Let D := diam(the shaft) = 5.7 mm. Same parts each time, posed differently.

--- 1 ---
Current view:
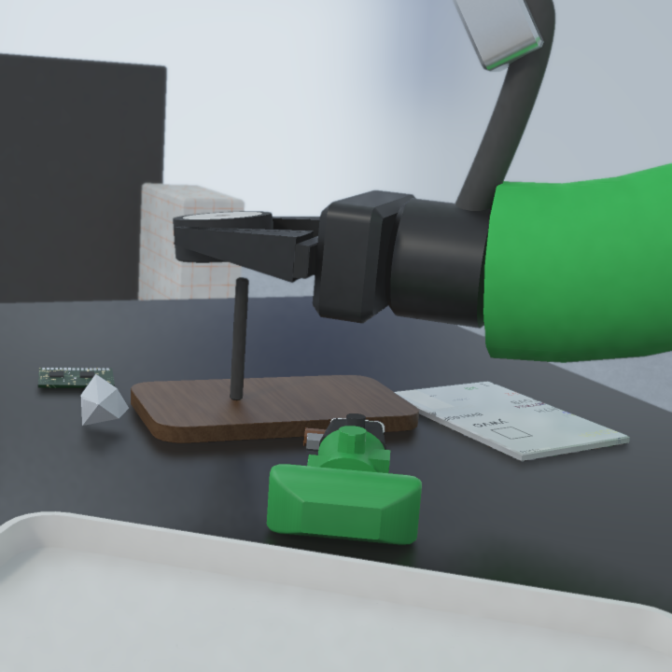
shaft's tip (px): (242, 278)

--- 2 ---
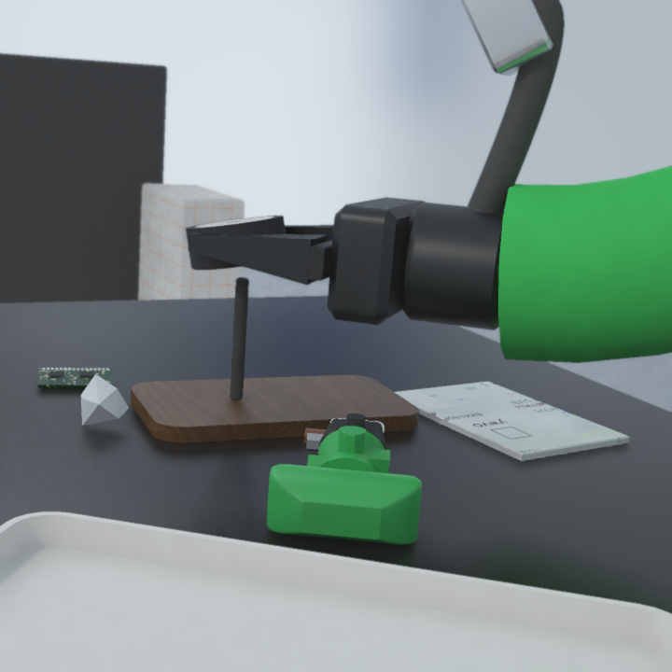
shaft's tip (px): (242, 278)

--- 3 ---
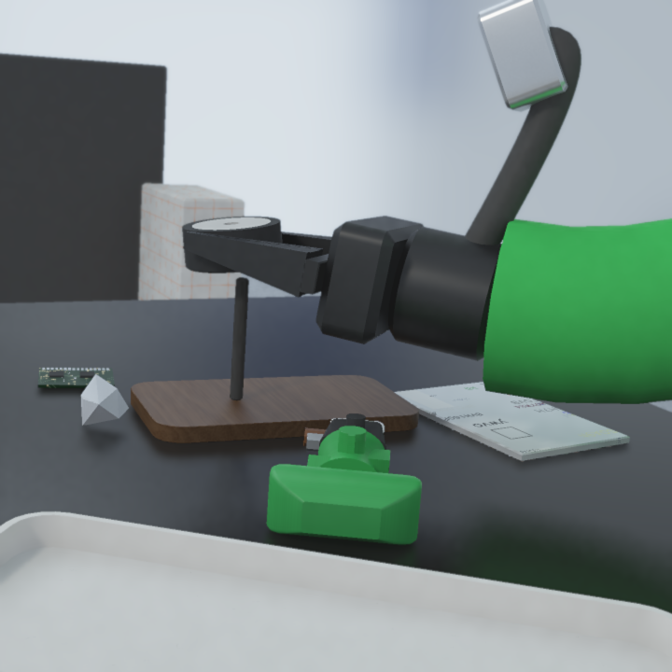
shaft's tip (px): (242, 278)
